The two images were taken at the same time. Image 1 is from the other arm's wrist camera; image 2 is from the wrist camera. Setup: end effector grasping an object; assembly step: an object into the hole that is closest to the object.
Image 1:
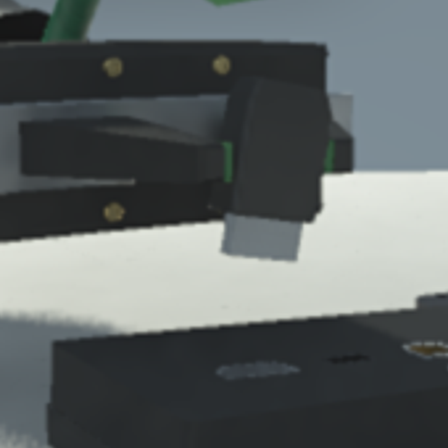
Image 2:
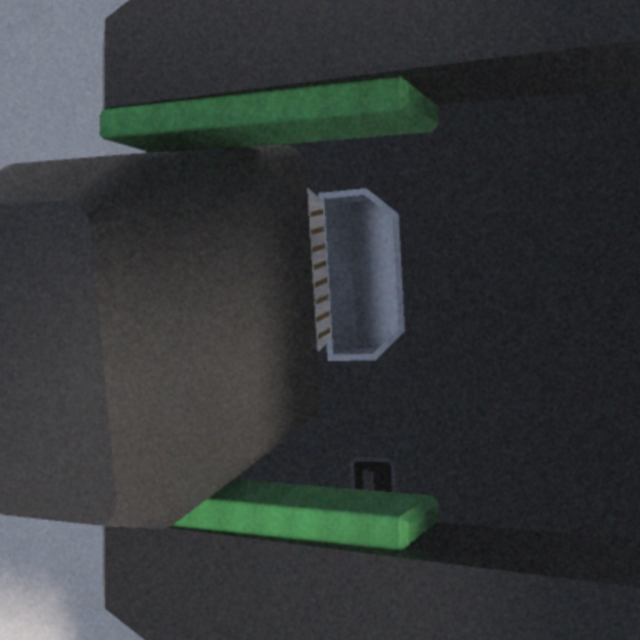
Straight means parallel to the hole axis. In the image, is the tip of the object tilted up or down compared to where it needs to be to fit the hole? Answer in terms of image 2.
up
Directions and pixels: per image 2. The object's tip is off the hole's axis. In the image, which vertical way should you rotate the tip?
Down
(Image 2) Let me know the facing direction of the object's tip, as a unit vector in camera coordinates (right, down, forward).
[0.44, -0.17, 0.88]
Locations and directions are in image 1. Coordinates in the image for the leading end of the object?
[255, 256]
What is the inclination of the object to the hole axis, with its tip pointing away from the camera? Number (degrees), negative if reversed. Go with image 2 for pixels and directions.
0
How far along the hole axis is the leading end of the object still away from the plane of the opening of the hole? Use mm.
28.4 mm
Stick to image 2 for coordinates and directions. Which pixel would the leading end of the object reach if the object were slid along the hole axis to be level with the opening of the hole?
[375, 267]
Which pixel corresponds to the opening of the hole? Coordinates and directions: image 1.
[254, 369]
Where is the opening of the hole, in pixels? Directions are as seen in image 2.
[361, 274]
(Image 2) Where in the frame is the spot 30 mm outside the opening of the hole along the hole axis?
[266, 280]
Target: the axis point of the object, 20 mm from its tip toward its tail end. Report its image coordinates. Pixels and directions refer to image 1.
[268, 176]
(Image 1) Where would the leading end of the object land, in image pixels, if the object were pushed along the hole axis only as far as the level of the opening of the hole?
[248, 368]
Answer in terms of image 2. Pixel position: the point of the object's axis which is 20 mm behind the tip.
[199, 304]
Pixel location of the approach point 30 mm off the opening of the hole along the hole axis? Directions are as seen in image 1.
[262, 251]
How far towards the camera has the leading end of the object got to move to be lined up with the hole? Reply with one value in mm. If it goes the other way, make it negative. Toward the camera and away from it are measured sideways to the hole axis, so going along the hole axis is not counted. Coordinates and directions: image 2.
-1.8
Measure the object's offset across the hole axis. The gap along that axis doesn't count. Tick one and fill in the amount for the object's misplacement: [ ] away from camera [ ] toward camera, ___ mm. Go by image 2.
Toward camera, 1.8 mm
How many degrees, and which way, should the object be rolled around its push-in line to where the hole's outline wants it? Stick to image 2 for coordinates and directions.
2° counterclockwise.
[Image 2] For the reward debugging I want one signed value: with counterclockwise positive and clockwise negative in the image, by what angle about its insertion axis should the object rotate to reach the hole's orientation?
2°
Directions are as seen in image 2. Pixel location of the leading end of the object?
[289, 271]
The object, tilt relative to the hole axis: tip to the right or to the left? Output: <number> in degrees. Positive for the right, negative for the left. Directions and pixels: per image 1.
-6
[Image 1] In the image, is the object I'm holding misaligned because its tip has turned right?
No
